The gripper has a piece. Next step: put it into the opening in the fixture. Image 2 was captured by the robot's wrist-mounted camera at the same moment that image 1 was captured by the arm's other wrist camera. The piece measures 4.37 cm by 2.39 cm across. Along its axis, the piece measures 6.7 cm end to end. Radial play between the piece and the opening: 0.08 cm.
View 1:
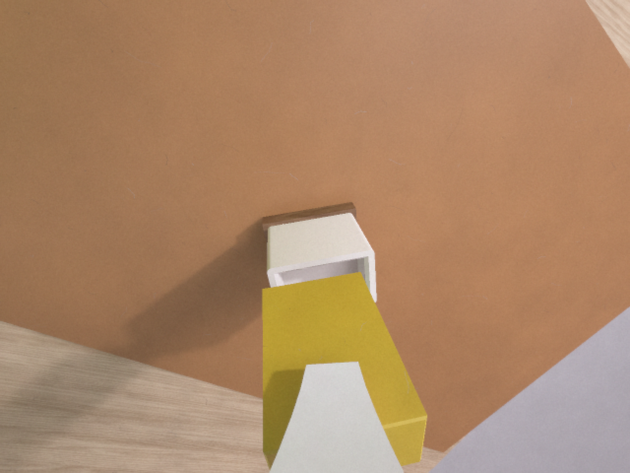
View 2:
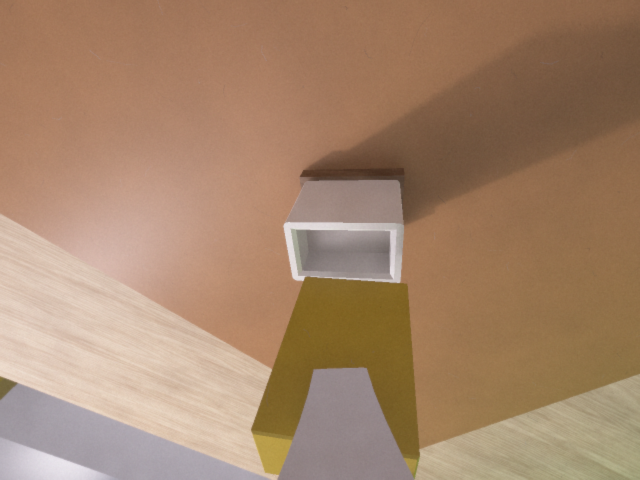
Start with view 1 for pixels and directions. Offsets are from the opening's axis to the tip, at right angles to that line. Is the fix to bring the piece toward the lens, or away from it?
Away from the lens, 10.3 mm.

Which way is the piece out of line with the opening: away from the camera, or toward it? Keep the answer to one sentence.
It is out of line toward the camera.

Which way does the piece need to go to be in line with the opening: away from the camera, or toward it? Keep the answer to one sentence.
It needs to go away from the camera.

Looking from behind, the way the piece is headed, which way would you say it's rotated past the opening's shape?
Clockwise.

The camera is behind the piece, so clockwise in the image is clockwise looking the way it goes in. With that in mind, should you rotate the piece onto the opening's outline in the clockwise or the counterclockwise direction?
Rotate it in the counterclockwise direction.

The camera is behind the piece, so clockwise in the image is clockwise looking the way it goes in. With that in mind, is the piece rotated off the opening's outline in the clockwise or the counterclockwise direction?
It's rotated off in the clockwise direction.

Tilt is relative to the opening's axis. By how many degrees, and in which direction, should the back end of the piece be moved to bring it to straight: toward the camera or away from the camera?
2°, toward the camera

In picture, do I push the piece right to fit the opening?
Yes

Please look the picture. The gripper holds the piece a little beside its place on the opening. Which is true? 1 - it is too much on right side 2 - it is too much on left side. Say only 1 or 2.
2
